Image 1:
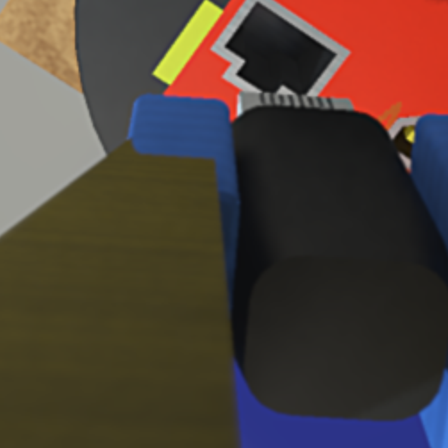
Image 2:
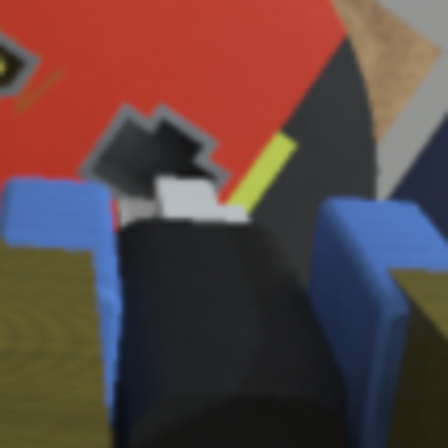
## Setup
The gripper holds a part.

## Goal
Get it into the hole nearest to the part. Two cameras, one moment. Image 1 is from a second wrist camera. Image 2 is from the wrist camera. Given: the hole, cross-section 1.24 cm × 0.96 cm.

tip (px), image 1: (291,124)
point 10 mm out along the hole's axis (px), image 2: (162,195)
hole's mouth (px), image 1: (280,50)
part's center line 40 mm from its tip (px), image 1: (337,301)

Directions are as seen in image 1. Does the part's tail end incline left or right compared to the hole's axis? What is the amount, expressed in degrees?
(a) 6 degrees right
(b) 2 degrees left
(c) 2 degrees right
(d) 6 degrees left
c
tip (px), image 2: (177,235)

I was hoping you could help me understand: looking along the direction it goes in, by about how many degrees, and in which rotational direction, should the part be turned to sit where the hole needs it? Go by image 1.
30° clockwise

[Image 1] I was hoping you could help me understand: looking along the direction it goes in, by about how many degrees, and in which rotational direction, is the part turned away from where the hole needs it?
30° counterclockwise

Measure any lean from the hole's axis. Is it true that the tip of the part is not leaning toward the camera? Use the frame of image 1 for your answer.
Yes

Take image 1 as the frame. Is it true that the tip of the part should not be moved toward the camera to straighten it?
No
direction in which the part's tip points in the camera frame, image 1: [-0.01, -0.24, 0.97]
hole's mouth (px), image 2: (153,174)
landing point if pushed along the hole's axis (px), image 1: (280,50)
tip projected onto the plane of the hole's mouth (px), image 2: (153,174)
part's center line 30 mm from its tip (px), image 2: (210,372)

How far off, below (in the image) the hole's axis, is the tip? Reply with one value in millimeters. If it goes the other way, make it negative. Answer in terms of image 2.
0.0
